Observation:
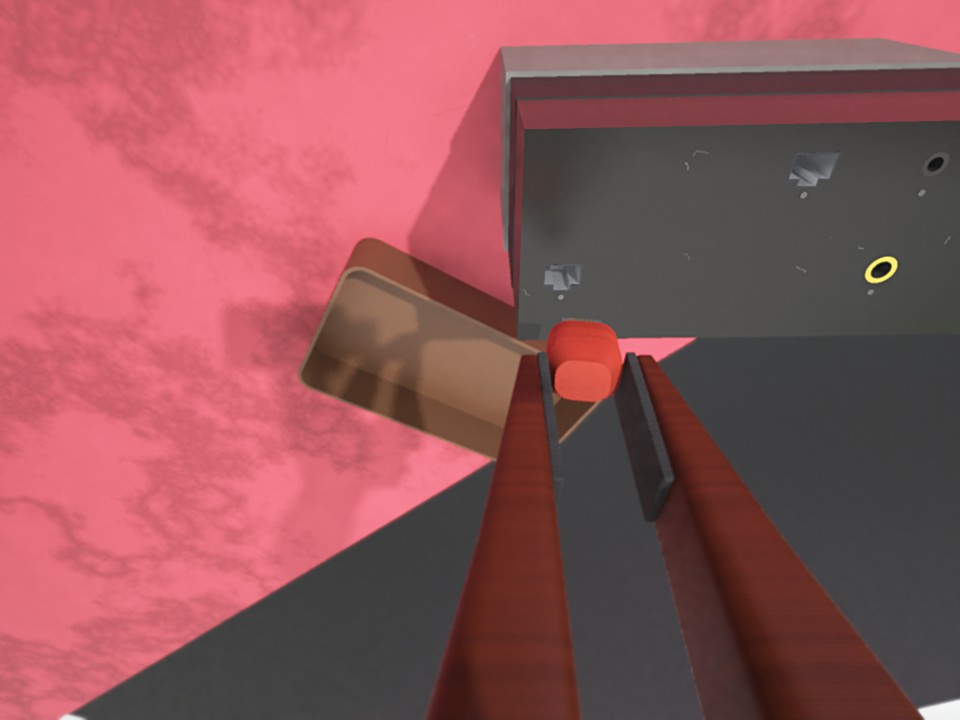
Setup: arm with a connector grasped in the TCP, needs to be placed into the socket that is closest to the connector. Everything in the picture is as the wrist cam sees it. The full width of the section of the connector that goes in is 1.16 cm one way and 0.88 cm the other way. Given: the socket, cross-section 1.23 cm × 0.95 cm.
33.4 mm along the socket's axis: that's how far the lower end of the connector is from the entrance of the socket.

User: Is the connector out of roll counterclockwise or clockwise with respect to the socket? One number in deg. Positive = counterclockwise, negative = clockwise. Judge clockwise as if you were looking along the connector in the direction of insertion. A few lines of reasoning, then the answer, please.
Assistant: Across its leading end, its midline runs from (561, 327) to (600, 330)
Matched to the socket, that would run from (561, 328) to (600, 330)
So it's rolled about 1° clockwise
So: -1
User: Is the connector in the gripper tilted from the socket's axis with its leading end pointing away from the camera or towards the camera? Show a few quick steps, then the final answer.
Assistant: If it were straight, the connector would be seen about 36° from end-on
It's seen about 18° from end-on
Its rear end leans 36 - 18 = 18° towards the camera, so its leading end points away from the camera
So: Away
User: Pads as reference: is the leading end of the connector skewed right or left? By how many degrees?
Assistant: 10° right
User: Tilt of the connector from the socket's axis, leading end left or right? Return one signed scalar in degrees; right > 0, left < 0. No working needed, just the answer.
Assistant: 4
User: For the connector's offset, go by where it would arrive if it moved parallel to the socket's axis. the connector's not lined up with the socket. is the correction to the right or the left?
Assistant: to the left
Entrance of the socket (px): (562, 275)
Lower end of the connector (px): (580, 329)
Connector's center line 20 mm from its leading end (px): (581, 352)
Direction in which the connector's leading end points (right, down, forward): [0.17, -0.36, 0.92]
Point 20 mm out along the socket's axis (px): (570, 305)
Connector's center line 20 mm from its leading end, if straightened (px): (592, 371)
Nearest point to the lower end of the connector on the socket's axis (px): (576, 329)
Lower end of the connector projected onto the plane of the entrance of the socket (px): (566, 274)
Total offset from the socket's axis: 1.3 mm
